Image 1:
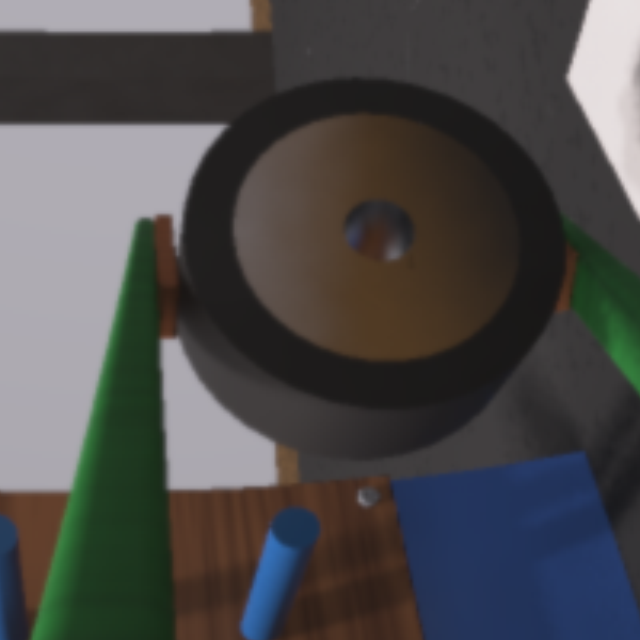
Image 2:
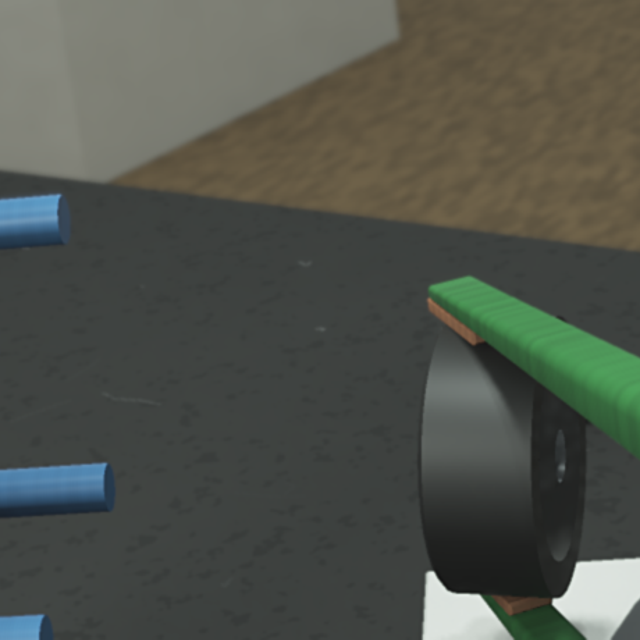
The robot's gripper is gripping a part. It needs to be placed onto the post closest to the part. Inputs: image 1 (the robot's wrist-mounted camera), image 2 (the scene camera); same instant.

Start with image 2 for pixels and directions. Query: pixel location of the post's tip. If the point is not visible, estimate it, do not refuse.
[109, 487]
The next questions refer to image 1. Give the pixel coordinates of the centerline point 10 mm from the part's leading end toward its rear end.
[366, 261]
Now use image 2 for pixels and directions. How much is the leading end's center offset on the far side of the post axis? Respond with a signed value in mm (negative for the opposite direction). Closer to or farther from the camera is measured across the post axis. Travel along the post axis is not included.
4.1
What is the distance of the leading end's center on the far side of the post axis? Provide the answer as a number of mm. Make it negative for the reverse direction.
4.1
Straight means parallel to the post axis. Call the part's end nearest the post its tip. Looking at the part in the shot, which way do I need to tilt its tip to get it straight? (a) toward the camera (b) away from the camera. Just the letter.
a
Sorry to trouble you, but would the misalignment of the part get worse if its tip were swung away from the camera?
Yes
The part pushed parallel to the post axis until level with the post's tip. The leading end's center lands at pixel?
[114, 474]
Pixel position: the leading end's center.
[452, 453]
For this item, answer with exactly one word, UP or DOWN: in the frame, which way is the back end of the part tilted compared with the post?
DOWN
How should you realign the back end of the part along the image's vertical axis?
Tilt it up
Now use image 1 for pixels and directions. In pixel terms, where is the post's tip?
[295, 527]
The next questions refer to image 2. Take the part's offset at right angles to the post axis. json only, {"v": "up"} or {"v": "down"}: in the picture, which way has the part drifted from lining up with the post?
{"v": "up"}
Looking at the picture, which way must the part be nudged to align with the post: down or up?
Down
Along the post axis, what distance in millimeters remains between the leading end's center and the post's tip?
55.7 mm
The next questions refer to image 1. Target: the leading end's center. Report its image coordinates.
[350, 298]
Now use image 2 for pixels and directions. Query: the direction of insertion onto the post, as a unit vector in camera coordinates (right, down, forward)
[-0.98, 0.09, 0.15]
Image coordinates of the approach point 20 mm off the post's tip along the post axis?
[230, 479]
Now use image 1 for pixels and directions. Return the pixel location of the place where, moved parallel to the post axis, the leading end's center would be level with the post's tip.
[292, 503]
